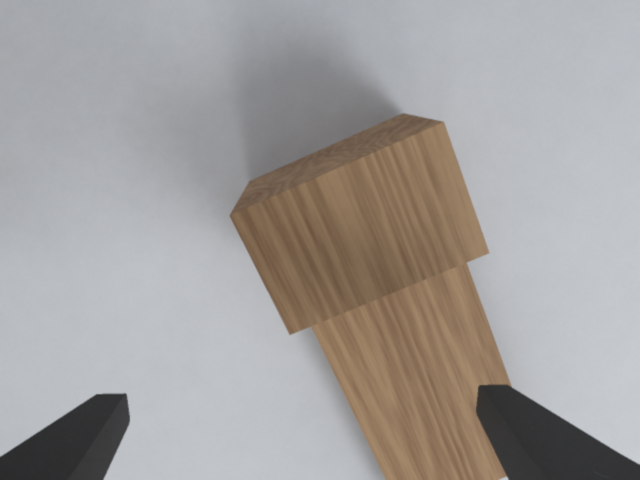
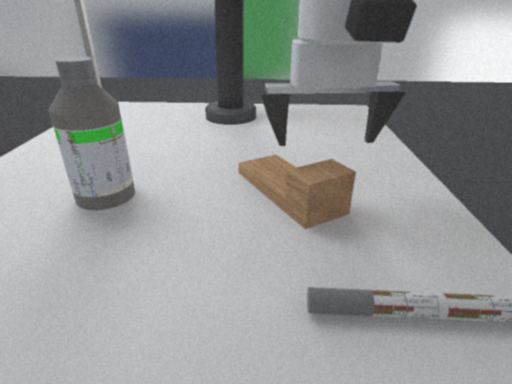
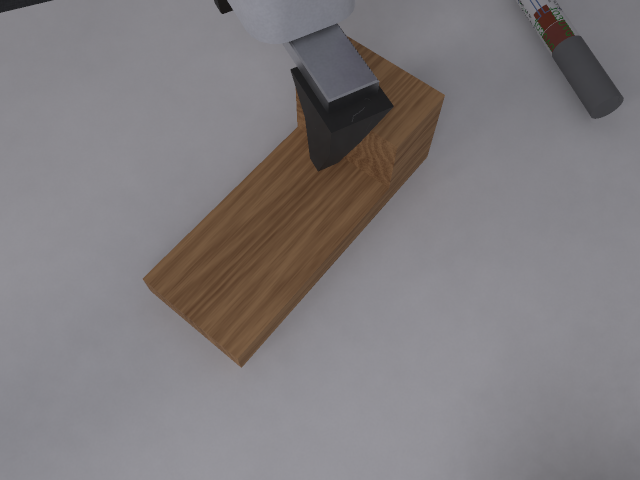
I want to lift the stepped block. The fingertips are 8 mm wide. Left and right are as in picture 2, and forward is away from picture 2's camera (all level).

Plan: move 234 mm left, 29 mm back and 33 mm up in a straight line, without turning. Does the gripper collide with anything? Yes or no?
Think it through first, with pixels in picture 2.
Path of the gripper's tip: (325, 143) to (63, 117)
Height above the table: 56 mm to 89 mm
After 148 mm, a finger hits the bottle at (107, 110).
Answer: Yes
